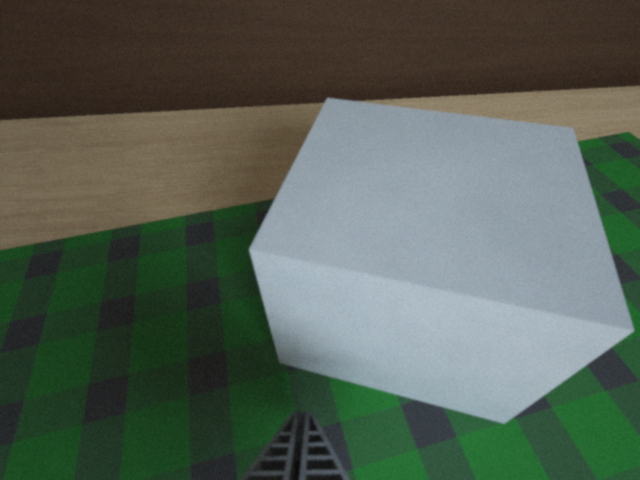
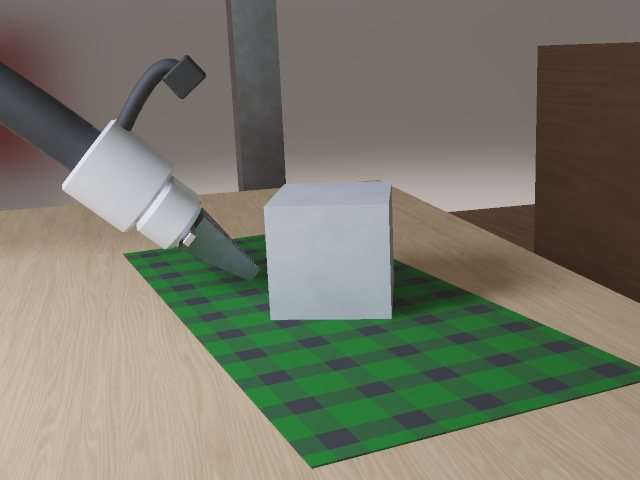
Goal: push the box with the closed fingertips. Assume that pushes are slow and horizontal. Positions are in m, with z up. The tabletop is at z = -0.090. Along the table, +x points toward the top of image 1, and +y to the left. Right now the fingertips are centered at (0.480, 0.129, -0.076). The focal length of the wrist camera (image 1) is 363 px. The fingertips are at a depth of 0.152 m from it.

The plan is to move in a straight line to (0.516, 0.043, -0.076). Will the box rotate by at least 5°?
Yes

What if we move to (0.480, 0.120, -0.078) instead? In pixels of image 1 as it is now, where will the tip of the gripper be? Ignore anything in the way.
(325, 427)

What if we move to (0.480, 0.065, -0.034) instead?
(491, 392)

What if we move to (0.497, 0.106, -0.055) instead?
(358, 366)

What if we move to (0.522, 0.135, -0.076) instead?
(293, 333)

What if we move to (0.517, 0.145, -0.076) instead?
(273, 343)

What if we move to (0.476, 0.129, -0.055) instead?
(299, 424)
